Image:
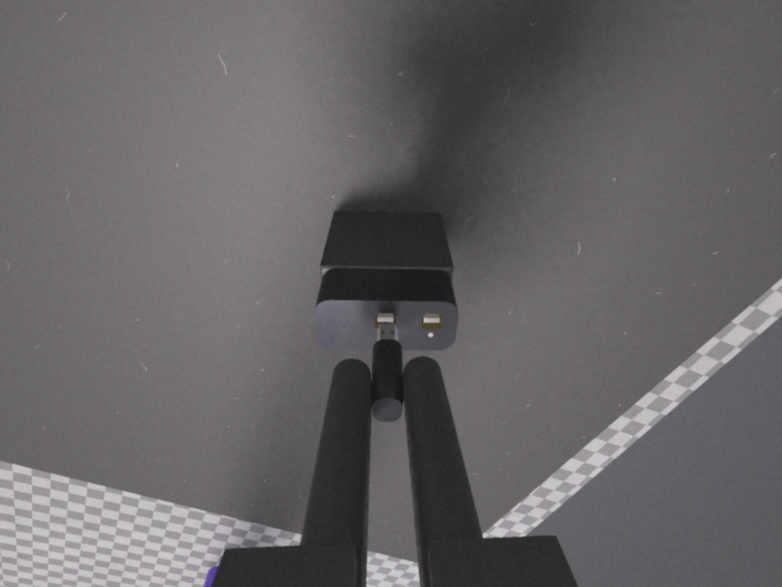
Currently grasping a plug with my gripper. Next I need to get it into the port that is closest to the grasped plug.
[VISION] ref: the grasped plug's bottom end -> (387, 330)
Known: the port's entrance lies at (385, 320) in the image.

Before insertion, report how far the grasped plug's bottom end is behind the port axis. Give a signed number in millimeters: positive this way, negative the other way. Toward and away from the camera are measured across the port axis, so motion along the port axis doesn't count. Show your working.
Tip at (387, 330), port at (385, 320)
Gap along the axis ≈ 6.7 mm
Pushed straight in, it lands at (387, 320)
Its miss has a component of 0.7 px toward the viewer
Scale that way ≈ 1.99 px/mm
Offset = 0.7 / 1.99 = 0.4 mm
=> -0.4
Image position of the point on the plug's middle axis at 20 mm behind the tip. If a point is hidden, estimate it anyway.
(387, 366)
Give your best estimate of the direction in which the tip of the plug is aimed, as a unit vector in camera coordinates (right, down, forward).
[-0.01, -0.56, 0.83]
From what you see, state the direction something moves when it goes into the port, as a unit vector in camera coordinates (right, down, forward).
[-0.01, -0.56, 0.83]
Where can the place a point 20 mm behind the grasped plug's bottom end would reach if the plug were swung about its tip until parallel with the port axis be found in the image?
(387, 366)
